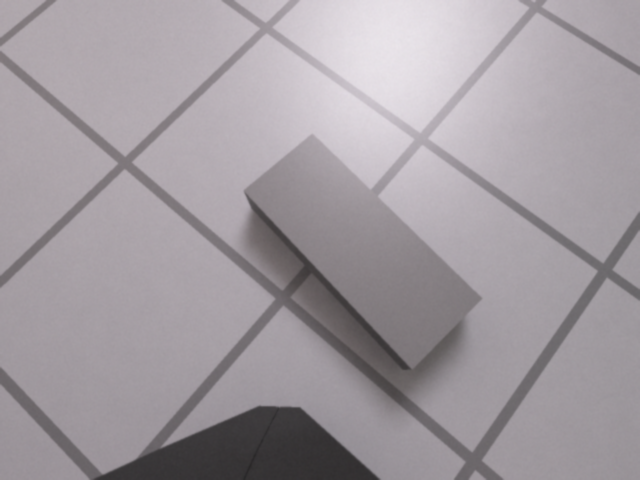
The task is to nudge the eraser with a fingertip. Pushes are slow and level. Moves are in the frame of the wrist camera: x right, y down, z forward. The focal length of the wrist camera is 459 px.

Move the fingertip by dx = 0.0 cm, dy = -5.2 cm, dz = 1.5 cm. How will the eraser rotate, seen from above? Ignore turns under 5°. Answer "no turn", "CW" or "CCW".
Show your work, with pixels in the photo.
The push goes from (279, 429) to (284, 207).
In the photo, it goes mostly up.
The center of mass is at (356, 249).
The push's line passes left of the center of mass.
Pushing up, left of the center of mass, turns it clockwise.
Answer: CW
